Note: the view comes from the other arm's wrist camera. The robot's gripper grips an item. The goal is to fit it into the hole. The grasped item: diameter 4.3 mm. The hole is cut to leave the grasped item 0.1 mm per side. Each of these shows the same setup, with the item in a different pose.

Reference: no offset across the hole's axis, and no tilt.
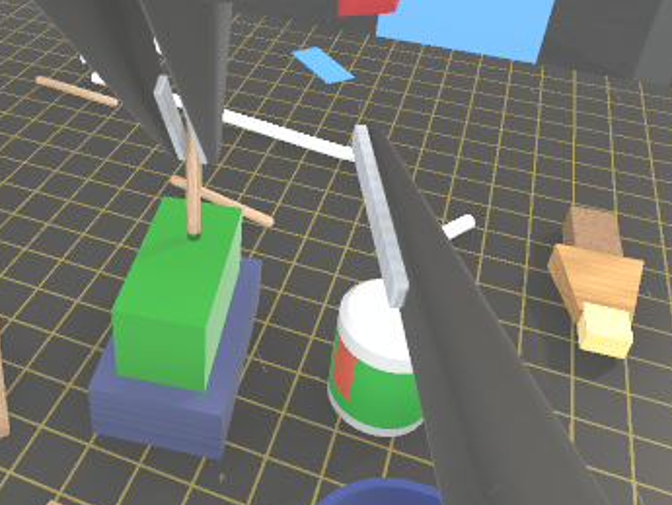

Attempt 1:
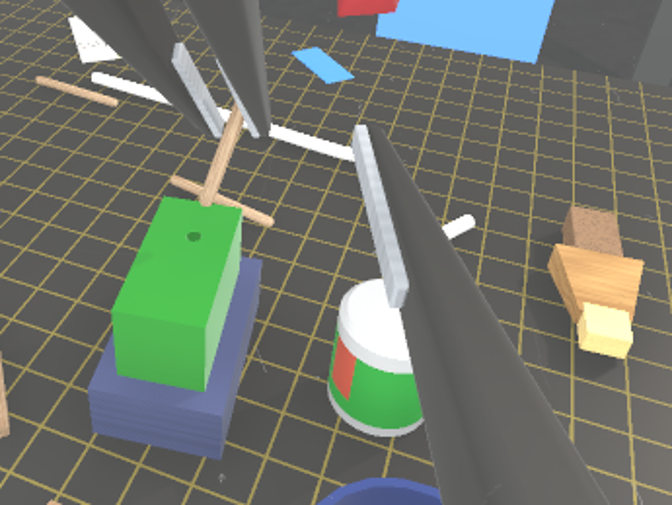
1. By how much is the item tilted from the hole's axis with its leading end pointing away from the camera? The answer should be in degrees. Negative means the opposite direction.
5
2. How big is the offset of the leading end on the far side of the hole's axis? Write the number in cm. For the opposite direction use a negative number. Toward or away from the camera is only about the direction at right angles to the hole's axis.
0.02
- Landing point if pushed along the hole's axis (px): (204, 235)
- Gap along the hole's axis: 1.21 cm

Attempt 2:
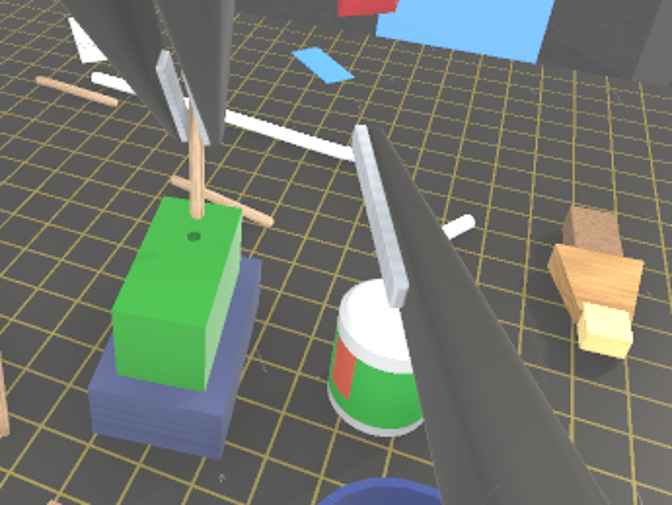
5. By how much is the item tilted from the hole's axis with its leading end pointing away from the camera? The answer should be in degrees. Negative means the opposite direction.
0
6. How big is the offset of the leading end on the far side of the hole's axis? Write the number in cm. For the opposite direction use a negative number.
-0.16
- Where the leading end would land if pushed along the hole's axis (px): (197, 239)
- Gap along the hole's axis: 0.85 cm

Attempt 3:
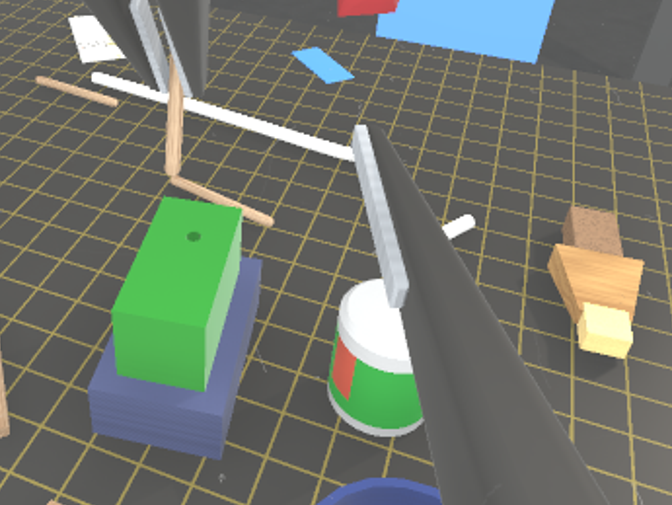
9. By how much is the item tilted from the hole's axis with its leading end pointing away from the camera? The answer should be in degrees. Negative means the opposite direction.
2
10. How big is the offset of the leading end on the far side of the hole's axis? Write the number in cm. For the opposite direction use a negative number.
-0.13
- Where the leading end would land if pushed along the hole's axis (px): (173, 239)
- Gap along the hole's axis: 2.42 cm

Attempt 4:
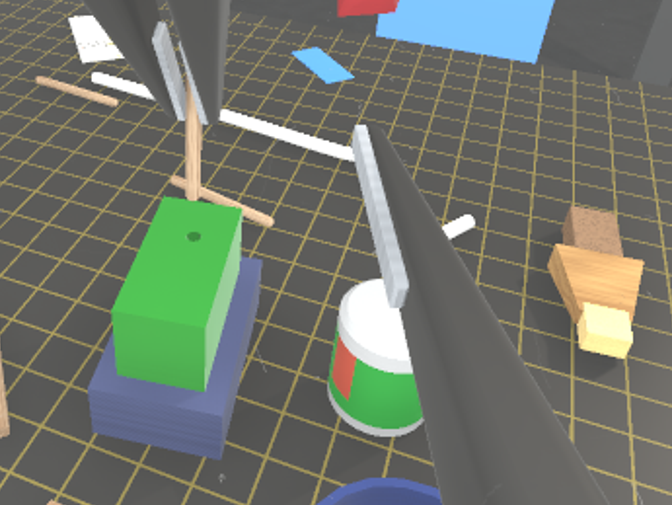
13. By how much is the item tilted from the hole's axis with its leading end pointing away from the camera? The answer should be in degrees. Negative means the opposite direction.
0
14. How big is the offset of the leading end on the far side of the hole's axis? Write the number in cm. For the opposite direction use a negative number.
-0.13
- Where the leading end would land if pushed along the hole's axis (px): (192, 239)
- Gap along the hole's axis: 1.51 cm
